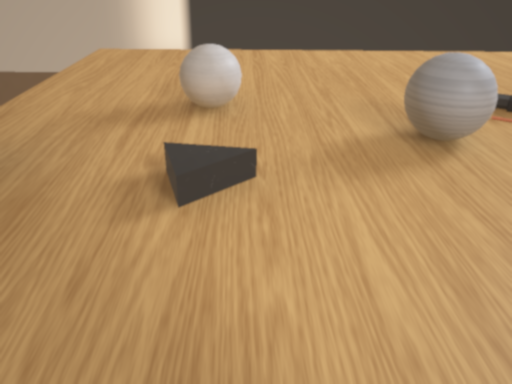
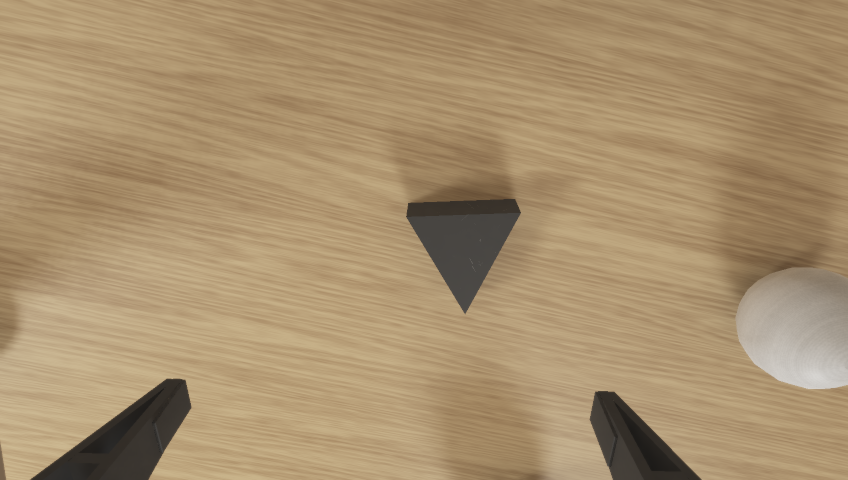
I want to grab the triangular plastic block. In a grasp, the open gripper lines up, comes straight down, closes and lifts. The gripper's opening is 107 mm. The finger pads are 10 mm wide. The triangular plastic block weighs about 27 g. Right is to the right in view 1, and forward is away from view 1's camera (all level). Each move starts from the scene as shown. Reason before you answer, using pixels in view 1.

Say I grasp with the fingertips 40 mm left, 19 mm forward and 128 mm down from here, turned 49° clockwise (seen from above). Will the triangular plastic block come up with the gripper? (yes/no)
Open fingertips: (43, 211) and (188, 149)
Their height above the table: 9 mm
Way in: clear.
The fingers overlap it by 11 mm from their tips.
They only catch its edge, so the first finger pushes it aside.
Answer: no

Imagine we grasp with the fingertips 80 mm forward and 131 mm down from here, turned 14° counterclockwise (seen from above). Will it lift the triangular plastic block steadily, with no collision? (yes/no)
Open fingertips: (179, 123) and (235, 172)
Their height above the table: 6 mm
Way in: a finger hits the triangular plastic block at (228, 153).
Answer: no
